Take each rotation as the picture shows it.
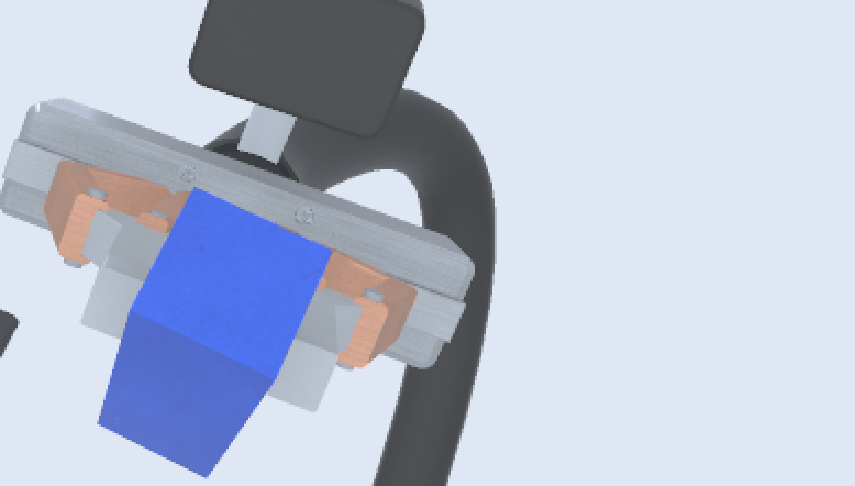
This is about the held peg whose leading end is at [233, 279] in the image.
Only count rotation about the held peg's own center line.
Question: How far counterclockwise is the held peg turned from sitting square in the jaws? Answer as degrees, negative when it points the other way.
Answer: -6
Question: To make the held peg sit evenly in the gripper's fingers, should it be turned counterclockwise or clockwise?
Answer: counterclockwise
